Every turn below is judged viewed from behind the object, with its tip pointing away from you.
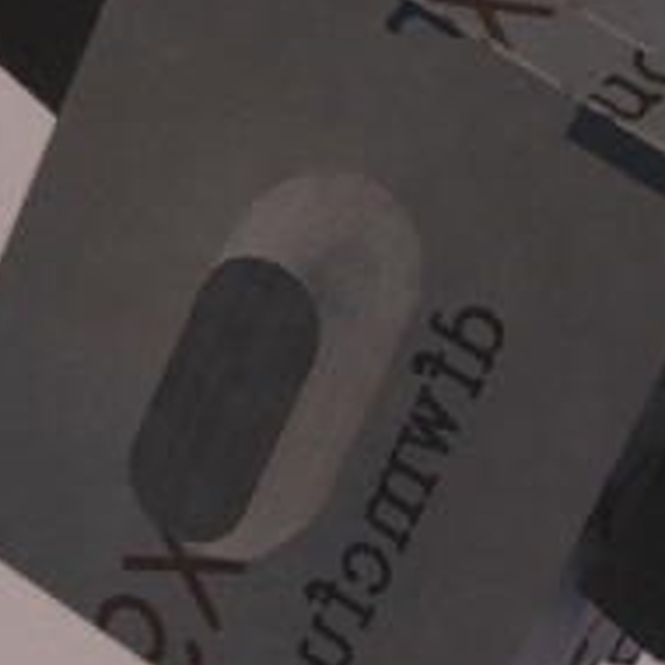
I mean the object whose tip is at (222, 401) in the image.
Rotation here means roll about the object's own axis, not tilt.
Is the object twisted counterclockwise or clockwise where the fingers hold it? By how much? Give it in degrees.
clockwise, 11 degrees
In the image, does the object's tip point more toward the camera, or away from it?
toward
